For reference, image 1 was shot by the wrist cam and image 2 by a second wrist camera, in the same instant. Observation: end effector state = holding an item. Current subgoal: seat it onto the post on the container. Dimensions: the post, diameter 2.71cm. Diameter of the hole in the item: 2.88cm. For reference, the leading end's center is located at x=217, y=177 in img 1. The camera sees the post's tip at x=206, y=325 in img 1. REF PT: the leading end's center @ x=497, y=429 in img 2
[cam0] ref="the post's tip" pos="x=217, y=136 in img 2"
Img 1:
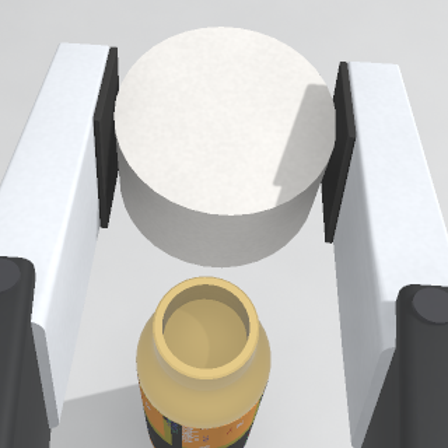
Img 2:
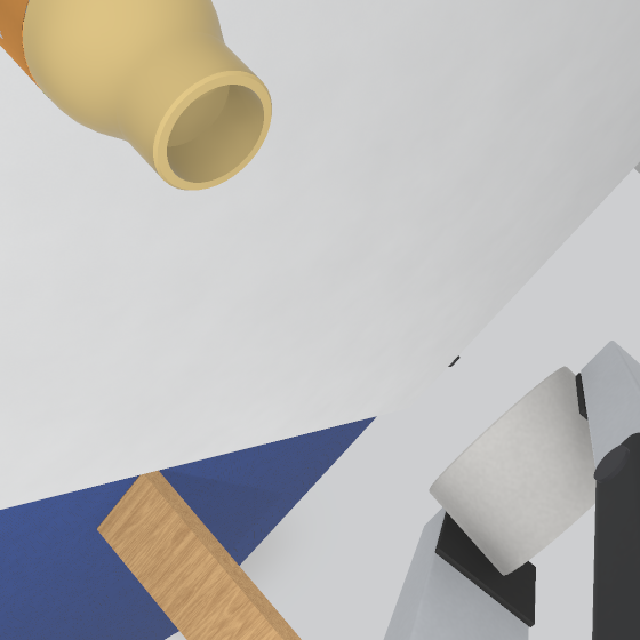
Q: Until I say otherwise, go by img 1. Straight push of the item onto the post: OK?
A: Yes. It's lined up and straight, so guide it straight on.
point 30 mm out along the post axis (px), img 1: x=209, y=282
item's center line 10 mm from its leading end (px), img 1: x=221, y=147
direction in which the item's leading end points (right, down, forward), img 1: [-0.05, 0.47, 0.88]
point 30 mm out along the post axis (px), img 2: x=318, y=240
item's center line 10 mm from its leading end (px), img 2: x=535, y=471
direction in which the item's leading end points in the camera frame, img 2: [-0.67, -0.73, 0.13]
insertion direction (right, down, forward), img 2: [-0.68, -0.72, 0.15]
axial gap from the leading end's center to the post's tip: 79.0 mm
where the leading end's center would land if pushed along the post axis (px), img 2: x=216, y=136
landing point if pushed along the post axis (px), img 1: x=206, y=326
